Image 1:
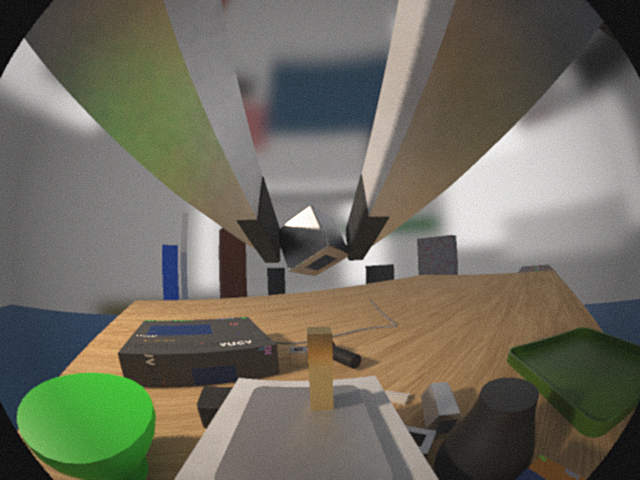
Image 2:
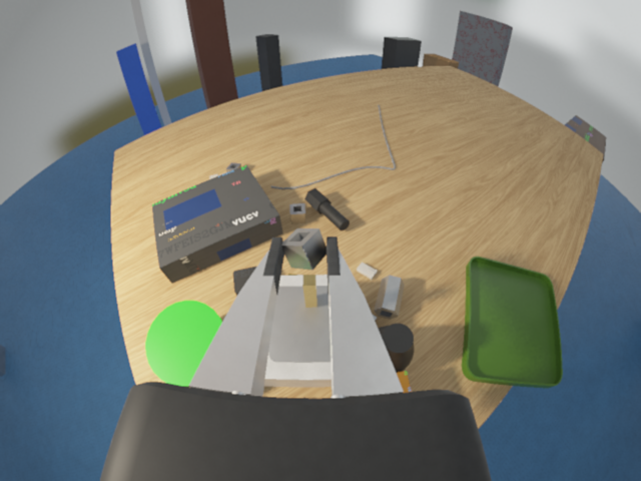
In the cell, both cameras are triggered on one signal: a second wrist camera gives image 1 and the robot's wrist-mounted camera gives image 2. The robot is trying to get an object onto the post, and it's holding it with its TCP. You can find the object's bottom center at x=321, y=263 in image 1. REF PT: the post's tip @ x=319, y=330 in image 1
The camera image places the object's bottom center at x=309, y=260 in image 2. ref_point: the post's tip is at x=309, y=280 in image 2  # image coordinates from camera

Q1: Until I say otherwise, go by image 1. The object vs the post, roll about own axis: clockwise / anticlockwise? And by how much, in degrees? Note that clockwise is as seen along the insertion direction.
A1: Clockwise, 30.4°

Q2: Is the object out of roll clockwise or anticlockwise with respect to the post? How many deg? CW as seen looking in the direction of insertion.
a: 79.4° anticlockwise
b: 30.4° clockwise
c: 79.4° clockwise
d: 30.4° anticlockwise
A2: b

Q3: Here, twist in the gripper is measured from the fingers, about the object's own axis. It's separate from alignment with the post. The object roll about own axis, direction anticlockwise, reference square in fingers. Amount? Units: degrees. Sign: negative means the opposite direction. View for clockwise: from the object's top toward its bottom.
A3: -33.6

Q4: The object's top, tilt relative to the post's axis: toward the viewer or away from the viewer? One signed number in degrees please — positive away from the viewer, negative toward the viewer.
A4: 22.3

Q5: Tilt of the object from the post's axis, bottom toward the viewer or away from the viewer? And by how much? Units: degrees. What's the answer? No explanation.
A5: Toward, 22.3°

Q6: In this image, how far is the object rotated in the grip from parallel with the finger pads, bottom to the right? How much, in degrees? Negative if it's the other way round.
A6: 18.8

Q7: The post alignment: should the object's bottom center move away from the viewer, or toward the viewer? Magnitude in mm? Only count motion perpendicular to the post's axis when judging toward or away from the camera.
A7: Away, 1.4 mm

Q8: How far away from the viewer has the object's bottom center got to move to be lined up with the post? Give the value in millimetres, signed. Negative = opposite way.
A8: 1.4

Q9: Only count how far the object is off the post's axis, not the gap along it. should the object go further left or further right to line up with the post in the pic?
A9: further left
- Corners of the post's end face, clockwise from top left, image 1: x=307, y=327, x=330, y=326, x=332, y=333, x=306, y=334
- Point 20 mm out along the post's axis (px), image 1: x=317, y=286
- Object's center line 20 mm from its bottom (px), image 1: x=306, y=226
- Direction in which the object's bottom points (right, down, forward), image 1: [0.36, 0.82, -0.44]
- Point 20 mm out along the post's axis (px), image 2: x=308, y=266
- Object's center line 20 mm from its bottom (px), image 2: x=299, y=237
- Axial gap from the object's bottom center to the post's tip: 30.5 mm
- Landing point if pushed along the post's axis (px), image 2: x=311, y=281
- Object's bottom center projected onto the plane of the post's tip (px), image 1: x=323, y=331
